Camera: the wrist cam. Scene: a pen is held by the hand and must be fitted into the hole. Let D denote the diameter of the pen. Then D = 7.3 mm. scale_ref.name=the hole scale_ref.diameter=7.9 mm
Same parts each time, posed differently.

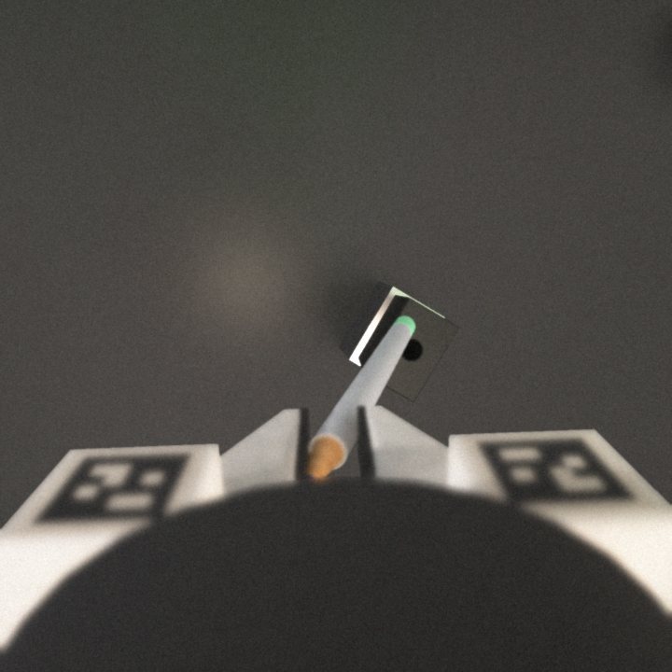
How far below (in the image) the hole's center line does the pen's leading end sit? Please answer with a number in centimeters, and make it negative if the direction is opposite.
-1.0
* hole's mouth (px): (411, 350)

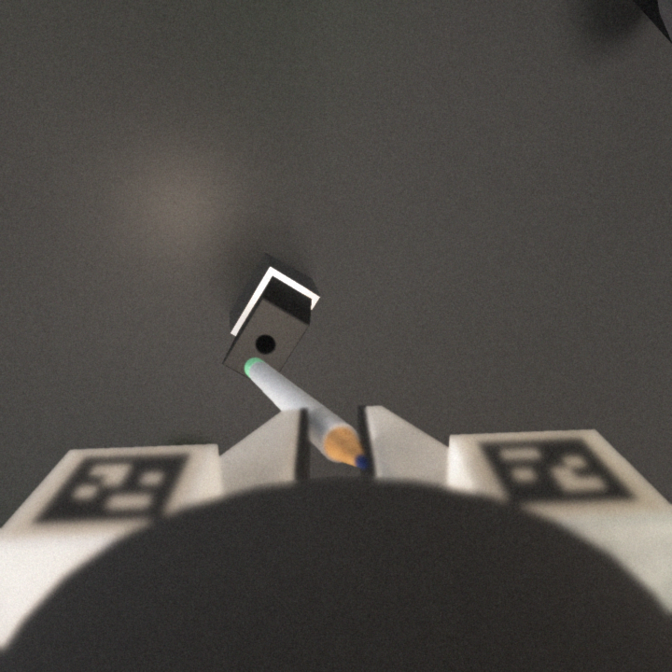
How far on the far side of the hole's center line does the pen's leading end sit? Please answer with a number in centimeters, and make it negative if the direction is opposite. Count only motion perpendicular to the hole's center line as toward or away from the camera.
-0.1
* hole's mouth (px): (265, 344)

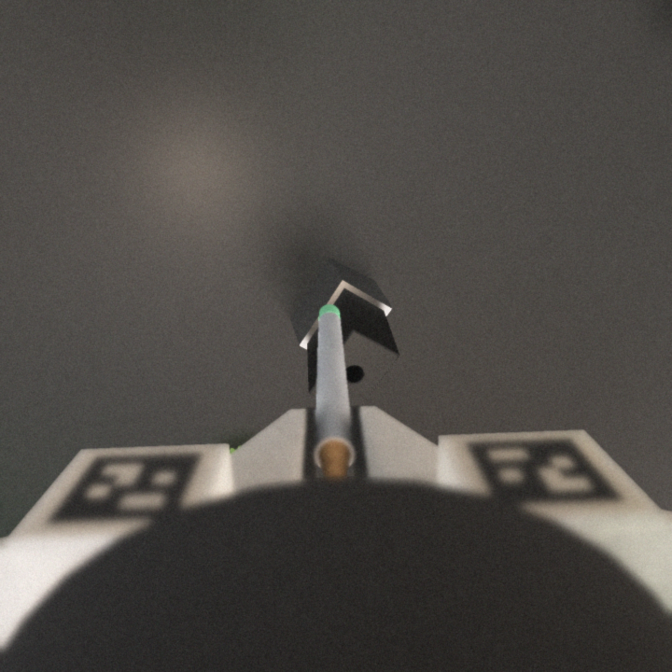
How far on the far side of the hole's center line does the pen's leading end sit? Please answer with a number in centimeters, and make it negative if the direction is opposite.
-3.3
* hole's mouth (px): (353, 374)

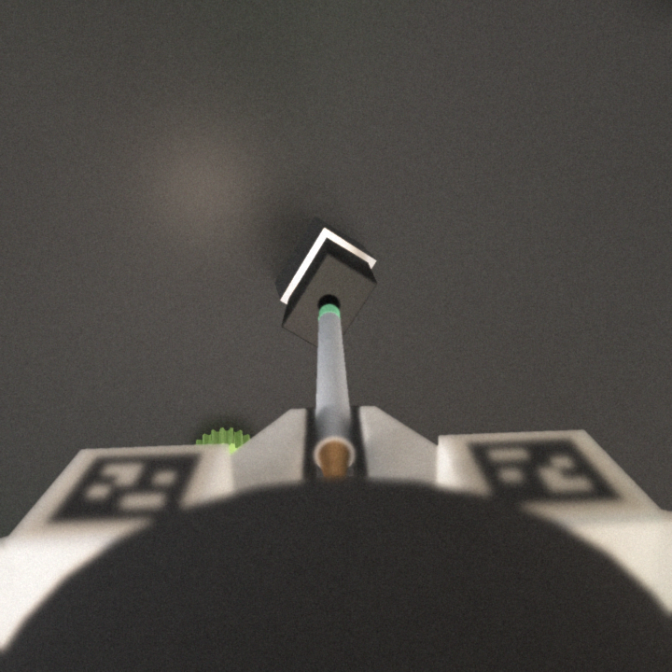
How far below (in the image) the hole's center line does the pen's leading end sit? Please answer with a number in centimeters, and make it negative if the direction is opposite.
0.0
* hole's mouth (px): (329, 305)

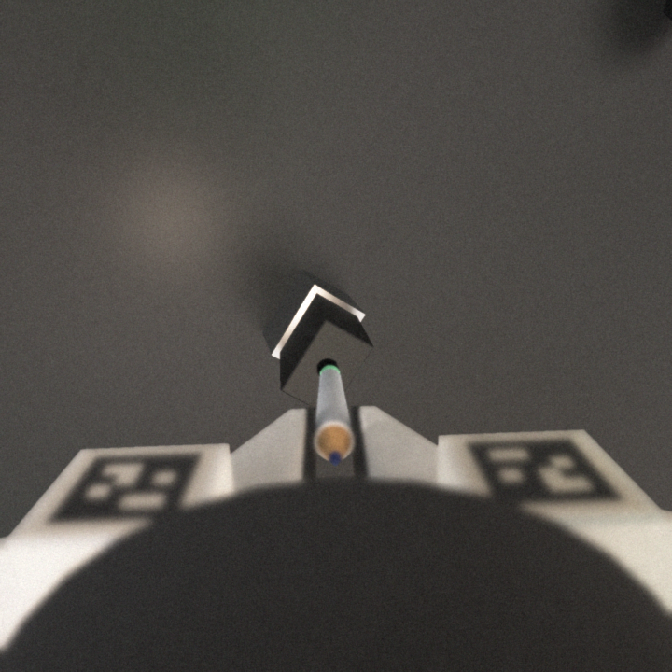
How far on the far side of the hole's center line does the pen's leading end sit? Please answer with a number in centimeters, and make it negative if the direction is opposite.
-0.2
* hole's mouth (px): (327, 368)

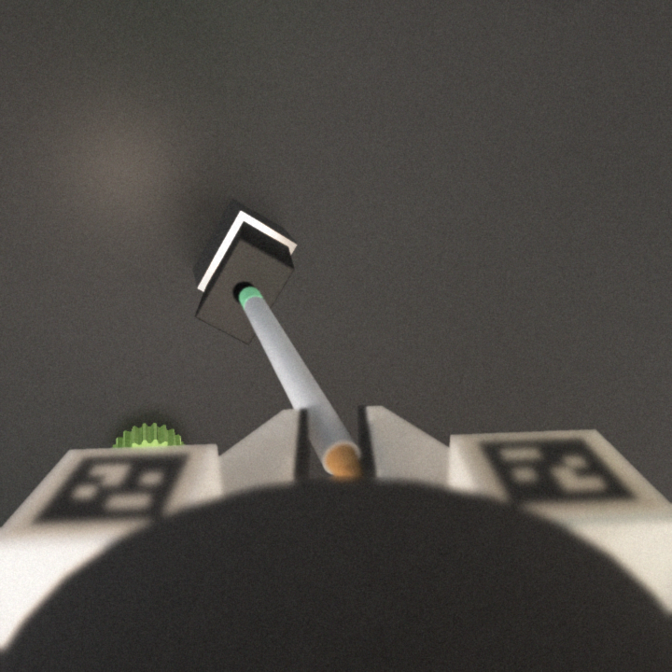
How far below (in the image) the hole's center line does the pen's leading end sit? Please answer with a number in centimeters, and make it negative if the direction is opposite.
-0.1
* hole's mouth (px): (244, 293)

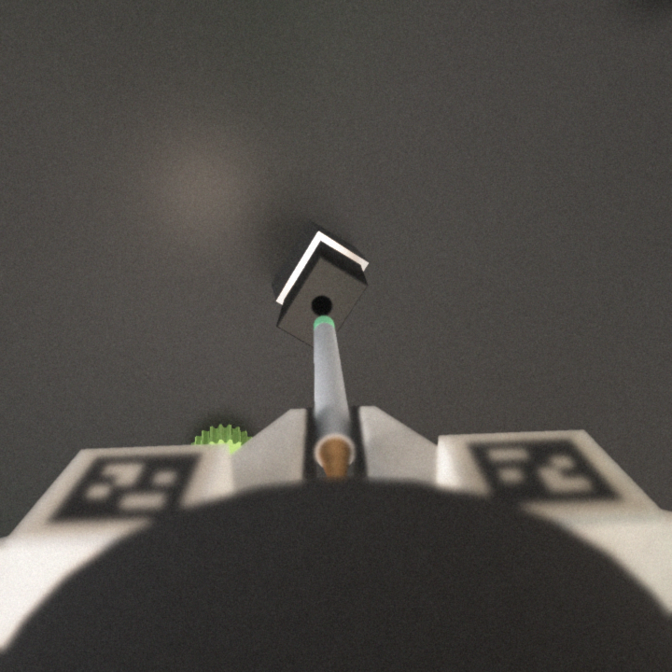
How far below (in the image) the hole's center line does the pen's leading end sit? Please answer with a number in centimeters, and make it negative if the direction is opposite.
0.2
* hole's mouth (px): (321, 306)

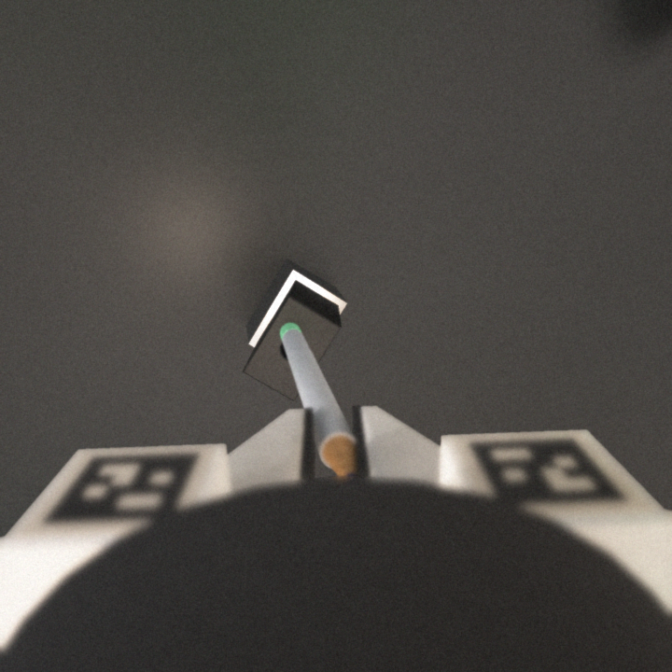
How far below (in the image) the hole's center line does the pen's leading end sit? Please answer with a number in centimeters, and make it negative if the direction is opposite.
-0.7
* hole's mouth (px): (291, 349)
